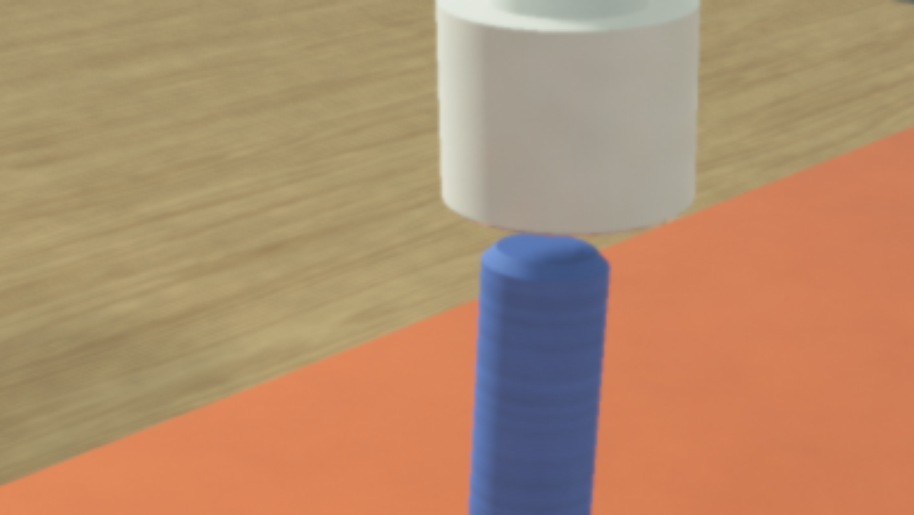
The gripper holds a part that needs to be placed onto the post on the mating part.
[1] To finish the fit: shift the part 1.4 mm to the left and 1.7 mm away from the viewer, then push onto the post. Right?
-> No. Tilt the part's back end 3.9 deg to the right, pivoting on its leading end. Then make that move, and push it straight on.
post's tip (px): (546, 248)
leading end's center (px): (568, 197)
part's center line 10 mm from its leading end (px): (568, 62)
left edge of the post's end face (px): (495, 244)
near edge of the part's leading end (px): (566, 237)
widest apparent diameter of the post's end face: 101 px
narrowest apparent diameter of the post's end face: 30 px
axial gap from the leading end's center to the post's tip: 4.6 mm
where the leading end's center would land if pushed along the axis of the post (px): (564, 256)
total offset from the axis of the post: 2.2 mm
